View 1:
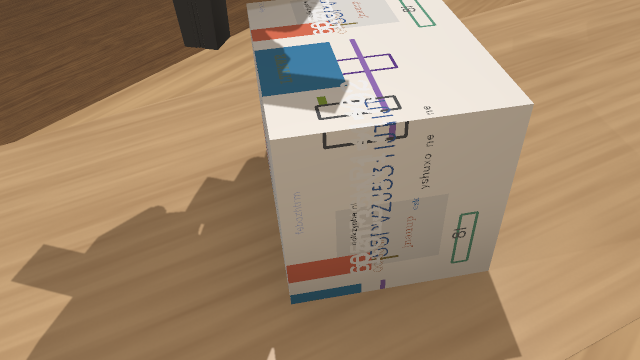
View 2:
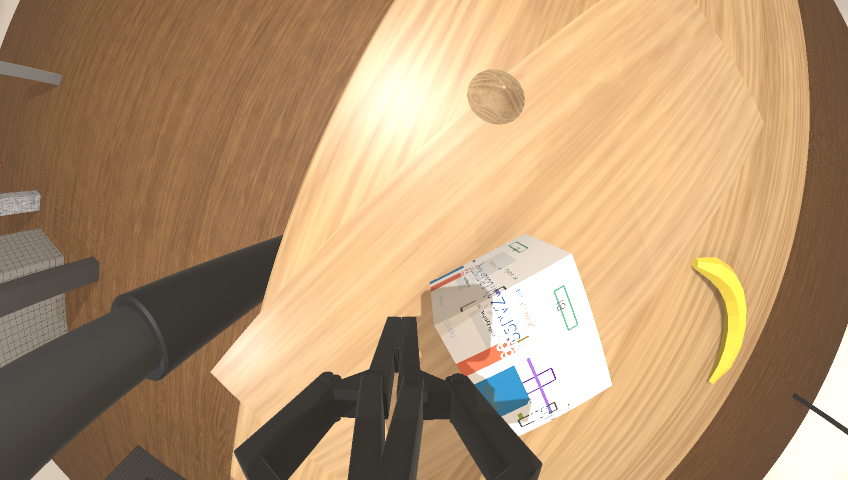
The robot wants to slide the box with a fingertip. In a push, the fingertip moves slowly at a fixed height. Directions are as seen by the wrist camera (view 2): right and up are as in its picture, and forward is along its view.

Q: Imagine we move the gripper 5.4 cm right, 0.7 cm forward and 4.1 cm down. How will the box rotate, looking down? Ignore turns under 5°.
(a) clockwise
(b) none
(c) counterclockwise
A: c

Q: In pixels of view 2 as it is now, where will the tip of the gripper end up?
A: [499, 389]

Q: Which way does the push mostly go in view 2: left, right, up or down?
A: right
